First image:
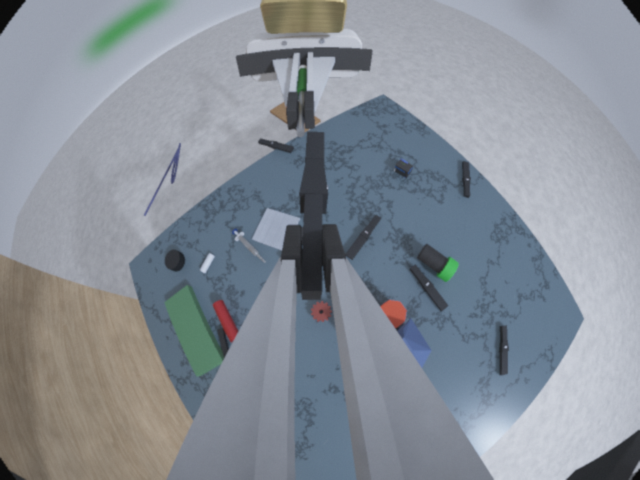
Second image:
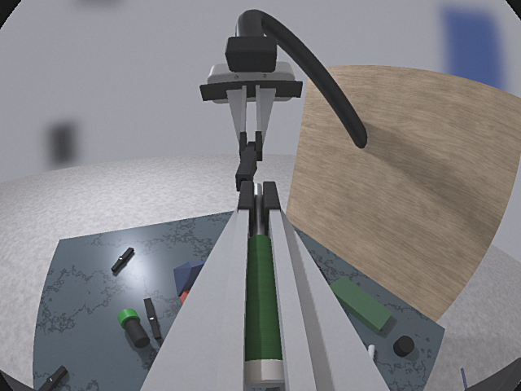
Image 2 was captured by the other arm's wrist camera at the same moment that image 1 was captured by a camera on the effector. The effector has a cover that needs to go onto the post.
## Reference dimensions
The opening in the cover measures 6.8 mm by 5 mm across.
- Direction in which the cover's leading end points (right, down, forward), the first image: [0.00, -0.90, 0.43]
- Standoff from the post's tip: 0.007 m
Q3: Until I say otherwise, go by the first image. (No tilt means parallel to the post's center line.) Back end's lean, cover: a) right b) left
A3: b
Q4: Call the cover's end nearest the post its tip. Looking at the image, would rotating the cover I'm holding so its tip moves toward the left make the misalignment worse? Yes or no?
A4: No
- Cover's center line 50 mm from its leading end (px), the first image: (313, 213)
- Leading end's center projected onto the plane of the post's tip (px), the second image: (242, 188)
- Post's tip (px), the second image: (257, 188)
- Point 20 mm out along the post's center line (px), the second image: (257, 175)
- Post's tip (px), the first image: (300, 132)
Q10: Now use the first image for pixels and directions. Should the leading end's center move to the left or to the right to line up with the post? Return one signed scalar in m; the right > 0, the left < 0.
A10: -0.008
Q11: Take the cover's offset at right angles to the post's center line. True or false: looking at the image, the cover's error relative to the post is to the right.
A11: True
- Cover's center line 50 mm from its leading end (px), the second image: (249, 158)
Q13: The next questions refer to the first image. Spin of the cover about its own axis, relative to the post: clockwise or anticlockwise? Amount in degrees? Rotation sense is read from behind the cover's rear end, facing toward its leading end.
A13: Clockwise, 3°
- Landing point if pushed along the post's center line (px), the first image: (315, 132)
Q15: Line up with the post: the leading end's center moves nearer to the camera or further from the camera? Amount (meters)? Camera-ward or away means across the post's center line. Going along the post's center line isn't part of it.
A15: 0.000 m
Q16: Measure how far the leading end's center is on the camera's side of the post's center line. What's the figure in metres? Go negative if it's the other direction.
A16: 0.000
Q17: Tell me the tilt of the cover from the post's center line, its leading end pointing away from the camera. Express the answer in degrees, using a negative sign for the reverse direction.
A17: 0
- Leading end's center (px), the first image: (315, 139)
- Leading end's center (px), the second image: (243, 183)
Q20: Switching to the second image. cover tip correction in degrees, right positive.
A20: 2
